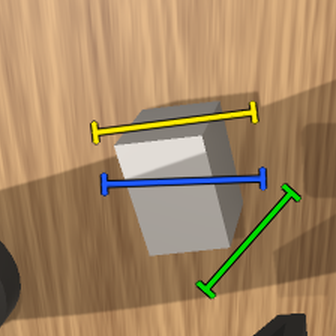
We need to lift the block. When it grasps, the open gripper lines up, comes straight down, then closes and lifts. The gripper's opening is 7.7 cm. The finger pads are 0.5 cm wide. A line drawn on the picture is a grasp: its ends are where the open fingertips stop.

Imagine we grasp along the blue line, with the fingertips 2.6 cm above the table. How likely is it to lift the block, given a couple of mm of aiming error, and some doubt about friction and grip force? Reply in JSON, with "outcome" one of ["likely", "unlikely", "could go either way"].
{"outcome": "likely"}
